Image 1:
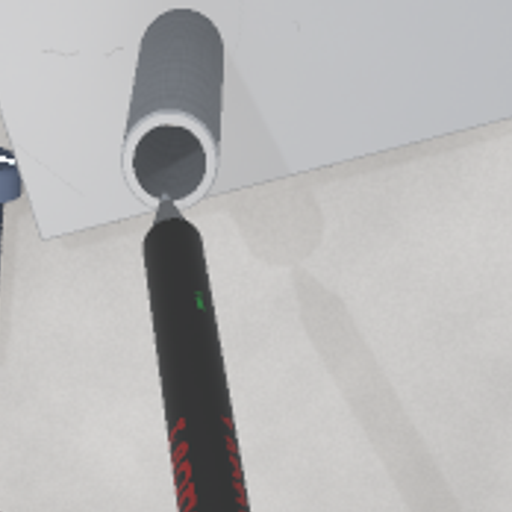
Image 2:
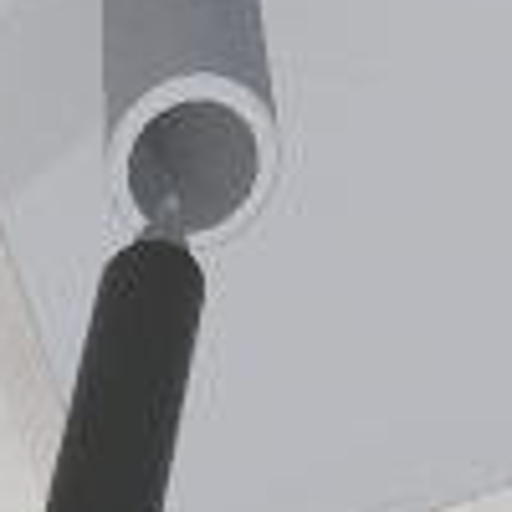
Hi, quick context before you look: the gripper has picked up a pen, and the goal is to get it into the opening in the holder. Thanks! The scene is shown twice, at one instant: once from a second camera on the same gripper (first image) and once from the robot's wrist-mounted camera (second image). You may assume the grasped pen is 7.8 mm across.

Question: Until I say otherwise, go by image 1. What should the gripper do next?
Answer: Swing the pen's rear end 8° left and 8° closer to the camera, pivoting on its leading end. Shift the pen 1.8 mm closer to the camera. Then push it straight in.
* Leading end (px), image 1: (164, 195)
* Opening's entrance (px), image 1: (169, 163)
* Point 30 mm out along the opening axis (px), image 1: (158, 258)
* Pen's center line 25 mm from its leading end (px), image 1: (181, 305)
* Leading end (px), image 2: (171, 199)
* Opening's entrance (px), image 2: (192, 167)
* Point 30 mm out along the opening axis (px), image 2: (206, 338)
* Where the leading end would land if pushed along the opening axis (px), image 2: (169, 165)
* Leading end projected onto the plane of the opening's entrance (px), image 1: (166, 176)
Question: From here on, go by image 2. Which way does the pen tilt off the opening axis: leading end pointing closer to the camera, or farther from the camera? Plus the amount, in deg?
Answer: 7° closer
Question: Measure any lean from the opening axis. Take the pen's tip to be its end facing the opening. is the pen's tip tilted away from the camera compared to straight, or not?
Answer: no
